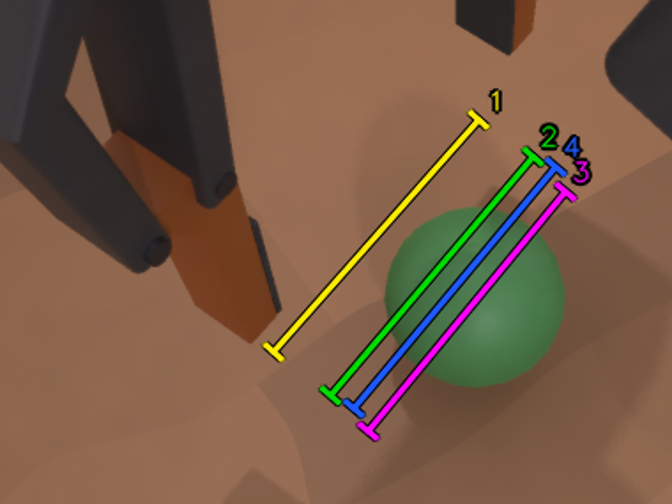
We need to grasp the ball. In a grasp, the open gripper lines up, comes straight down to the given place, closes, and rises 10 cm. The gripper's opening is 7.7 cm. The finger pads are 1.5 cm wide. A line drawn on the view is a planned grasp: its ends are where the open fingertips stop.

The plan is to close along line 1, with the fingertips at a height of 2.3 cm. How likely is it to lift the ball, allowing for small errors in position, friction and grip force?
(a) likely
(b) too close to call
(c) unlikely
c
